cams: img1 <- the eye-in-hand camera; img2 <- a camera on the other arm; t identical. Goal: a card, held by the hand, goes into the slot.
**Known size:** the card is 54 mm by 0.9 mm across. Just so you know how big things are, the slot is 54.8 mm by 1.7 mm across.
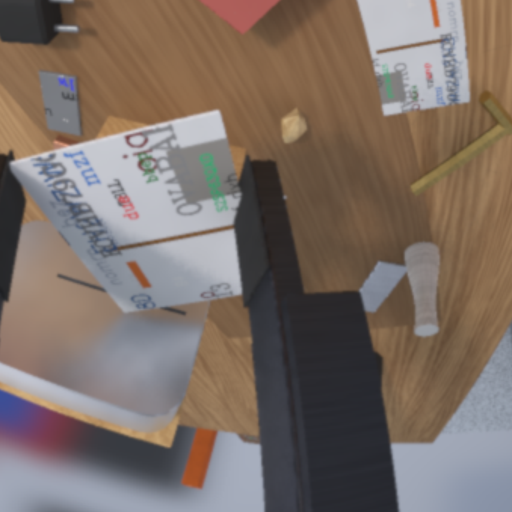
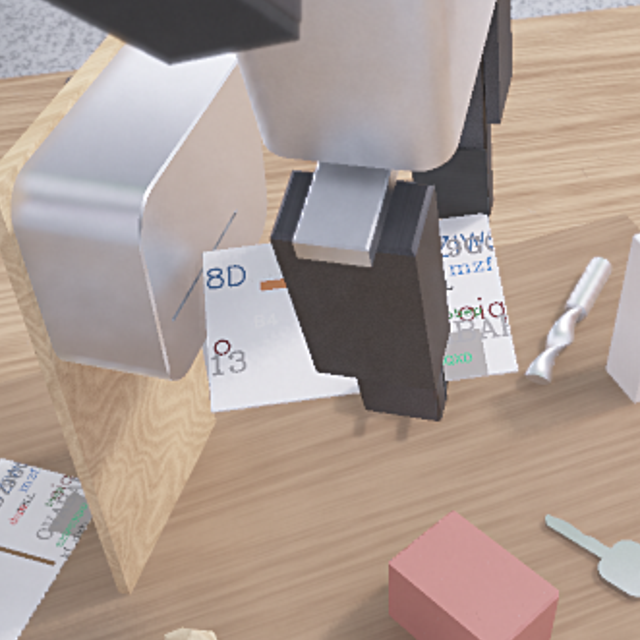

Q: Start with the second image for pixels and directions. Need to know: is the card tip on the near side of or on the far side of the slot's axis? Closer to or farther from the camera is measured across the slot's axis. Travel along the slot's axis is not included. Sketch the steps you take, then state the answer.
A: The second image: tip at [206, 329], slot at [206, 263]
The first image: tip at [192, 301], slot at [120, 294]
Let g be the gap along the axis, d the offset away from the second image's camera, and s the offset downward in the second image
s ≈ 19.6 mm
In the second image it looks 2.7 mm out along the axis: 0.93 g + 0.36 d - 0.01 s = 2.7
In the first image it looks -3.0 mm out along the axis: 0.45 g + 0.79 d + 0.42 s = -3.0
Solving: g = 11.1 mm, d = -20.5 mm
Final answer: Near side

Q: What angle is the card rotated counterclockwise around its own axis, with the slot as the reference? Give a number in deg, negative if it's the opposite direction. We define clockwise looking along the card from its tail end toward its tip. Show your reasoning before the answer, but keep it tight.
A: Across its tip, its midline runs from [202, 257] to [210, 407]
Matched to the slot, that would run from [207, 274] to [205, 391]
So it's rolled about 17° counterclockwise
Final answer: 17

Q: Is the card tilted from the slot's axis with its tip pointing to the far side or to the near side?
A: Near side

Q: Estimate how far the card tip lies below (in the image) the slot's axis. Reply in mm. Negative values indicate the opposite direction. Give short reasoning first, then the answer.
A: Tip at [206, 329], slot at [206, 263]
Gap along the axis ≈ 10.9 mm
Pushed straight in, it lands at [171, 323]
Its miss has a component of 65.5 px toward the bottom of the picture
Scale that way ≈ 3.35 px/mm
Offset = 65.5 / 3.35 = 19.6 mm
Final answer: 19.6

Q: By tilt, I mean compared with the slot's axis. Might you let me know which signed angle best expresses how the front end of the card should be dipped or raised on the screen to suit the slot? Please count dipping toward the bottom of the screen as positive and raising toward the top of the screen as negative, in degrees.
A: -17°
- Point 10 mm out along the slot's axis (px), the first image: [120, 283]
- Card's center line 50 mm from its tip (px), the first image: [152, 226]
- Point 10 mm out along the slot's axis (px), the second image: [236, 267]
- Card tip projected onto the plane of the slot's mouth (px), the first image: [188, 313]
